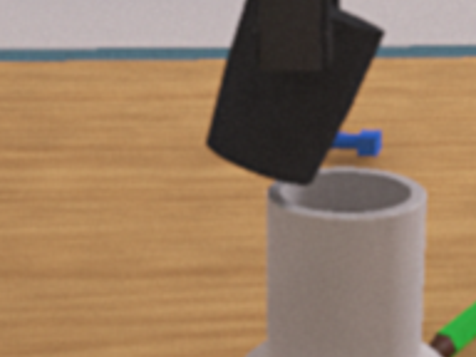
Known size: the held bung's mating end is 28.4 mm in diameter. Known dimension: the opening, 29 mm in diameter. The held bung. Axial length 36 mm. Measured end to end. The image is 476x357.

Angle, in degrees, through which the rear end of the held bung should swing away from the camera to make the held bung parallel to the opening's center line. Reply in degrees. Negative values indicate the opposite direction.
-4

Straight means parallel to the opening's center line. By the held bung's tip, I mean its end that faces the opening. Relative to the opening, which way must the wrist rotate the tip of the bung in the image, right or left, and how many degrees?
Right, 21 degrees

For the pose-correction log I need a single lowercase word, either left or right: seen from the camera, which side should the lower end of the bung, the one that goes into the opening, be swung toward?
right

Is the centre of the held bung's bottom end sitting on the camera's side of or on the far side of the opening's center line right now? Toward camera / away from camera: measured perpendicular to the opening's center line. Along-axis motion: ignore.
Camera's side
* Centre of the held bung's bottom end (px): (259, 161)
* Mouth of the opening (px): (346, 191)
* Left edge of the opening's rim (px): (280, 191)
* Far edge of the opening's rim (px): (344, 171)
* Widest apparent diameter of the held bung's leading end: 115 px
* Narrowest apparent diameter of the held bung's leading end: 26 px
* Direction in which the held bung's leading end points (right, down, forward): [-0.36, 0.91, 0.17]
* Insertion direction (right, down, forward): [-0.02, 0.96, 0.27]
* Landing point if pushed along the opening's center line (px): (259, 195)
